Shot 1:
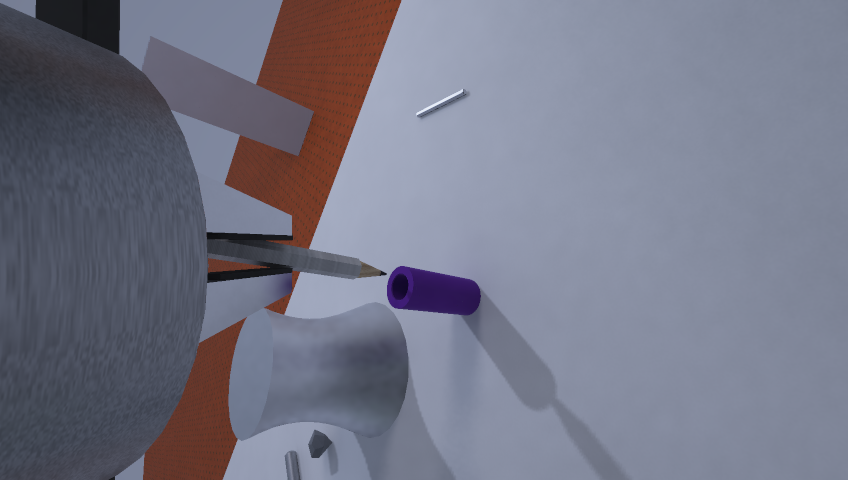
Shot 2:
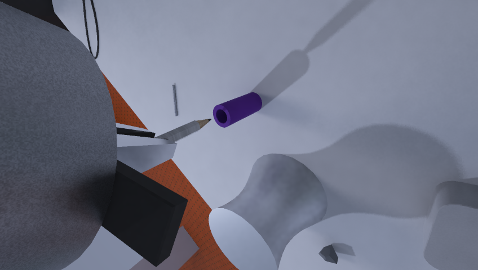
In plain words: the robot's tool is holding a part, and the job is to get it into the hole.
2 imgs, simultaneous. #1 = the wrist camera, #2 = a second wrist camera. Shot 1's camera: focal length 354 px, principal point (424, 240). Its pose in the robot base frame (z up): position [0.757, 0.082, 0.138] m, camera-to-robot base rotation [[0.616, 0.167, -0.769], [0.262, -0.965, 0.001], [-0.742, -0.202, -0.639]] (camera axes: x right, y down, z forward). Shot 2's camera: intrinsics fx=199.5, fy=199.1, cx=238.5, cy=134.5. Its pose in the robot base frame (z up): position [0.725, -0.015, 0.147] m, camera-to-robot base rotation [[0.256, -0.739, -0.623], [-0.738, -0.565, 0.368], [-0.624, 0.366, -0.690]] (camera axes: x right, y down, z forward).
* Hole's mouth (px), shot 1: (399, 287)
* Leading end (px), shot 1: (386, 274)
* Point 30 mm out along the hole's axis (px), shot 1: (337, 277)
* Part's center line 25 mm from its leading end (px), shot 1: (332, 265)
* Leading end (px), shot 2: (211, 119)
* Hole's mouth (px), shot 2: (221, 116)
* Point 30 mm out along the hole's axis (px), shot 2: (190, 129)
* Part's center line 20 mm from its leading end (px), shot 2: (190, 128)
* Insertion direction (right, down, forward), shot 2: [0.62, -0.37, 0.69]
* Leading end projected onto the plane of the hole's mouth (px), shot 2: (217, 116)
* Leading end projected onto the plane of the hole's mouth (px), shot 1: (398, 276)

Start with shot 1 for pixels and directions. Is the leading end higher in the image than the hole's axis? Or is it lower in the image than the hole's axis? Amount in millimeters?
4.5 mm higher

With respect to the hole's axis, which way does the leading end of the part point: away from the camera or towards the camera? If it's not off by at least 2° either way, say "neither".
neither

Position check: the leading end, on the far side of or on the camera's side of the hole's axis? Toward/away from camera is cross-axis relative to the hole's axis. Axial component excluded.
Far side

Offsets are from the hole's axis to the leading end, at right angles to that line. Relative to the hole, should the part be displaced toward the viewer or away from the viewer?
Toward the viewer

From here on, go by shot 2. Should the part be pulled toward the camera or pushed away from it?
pulled

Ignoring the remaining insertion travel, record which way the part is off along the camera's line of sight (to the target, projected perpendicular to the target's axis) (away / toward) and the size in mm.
Away, 4.9 mm
